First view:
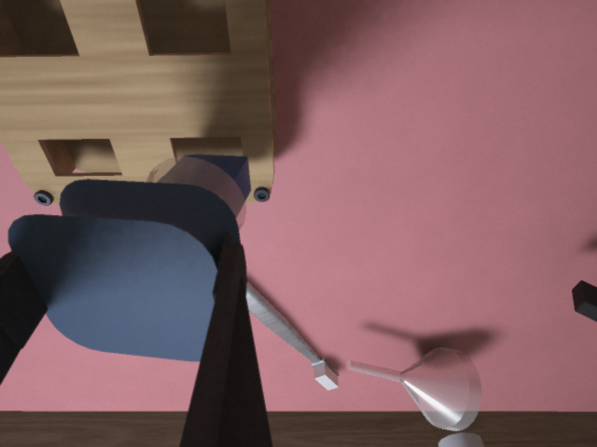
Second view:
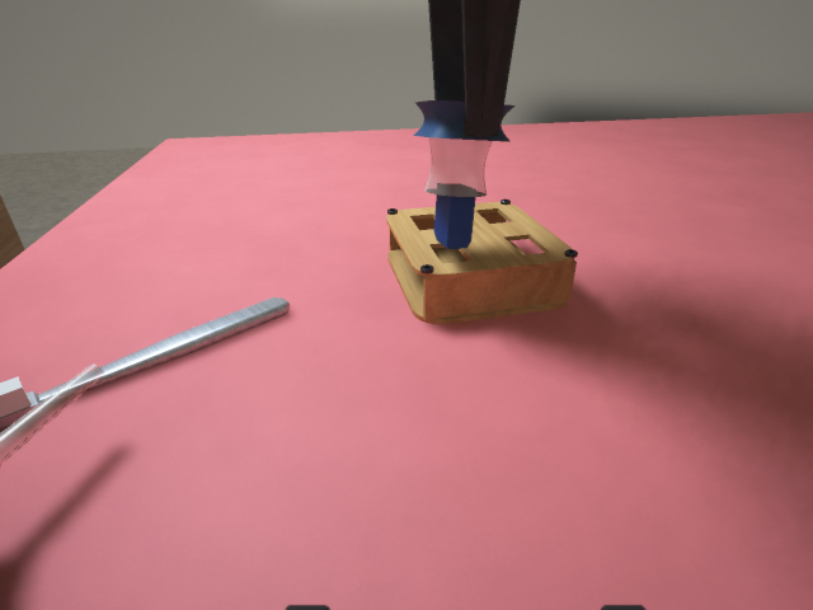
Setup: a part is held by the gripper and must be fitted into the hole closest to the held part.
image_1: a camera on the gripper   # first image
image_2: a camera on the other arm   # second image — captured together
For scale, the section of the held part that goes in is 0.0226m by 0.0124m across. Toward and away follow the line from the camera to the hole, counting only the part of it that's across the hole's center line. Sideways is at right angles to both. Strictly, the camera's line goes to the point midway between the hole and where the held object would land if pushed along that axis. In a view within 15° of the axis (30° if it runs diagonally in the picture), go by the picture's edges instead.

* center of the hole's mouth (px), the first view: (208, 156)
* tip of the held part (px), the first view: (222, 168)
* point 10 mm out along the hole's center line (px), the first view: (203, 170)
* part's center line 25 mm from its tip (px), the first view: (196, 202)
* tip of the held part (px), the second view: (451, 244)
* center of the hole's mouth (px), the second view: (449, 252)
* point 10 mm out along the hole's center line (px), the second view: (450, 234)
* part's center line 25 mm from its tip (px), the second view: (455, 194)
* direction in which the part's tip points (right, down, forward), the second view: [-0.05, 0.93, 0.35]
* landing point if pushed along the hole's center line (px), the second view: (450, 257)
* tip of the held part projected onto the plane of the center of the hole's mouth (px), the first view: (225, 158)
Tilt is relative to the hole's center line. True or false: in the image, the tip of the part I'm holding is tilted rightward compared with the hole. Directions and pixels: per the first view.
True
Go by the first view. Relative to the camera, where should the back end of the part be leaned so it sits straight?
Away from the camera
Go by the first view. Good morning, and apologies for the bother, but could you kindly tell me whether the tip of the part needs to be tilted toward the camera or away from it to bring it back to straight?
Toward
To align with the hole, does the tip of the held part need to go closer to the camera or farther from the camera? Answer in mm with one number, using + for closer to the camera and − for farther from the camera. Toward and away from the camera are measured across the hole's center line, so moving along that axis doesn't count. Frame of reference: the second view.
-6.1
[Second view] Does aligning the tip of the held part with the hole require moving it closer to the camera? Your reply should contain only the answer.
no
